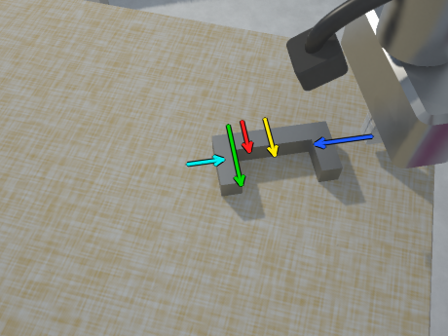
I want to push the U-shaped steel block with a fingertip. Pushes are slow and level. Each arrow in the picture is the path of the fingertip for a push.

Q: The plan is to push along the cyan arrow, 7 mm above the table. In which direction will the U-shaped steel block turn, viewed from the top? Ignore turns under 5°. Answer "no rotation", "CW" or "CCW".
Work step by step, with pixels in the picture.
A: The push goes from (188, 164) to (222, 159).
In the picture, it goes mostly right.
The center of mass is at (273, 151).
The push's line passes through the center of mass.
Pushing right, through the center of mass, slides it with almost no turn.
Answer: no rotation
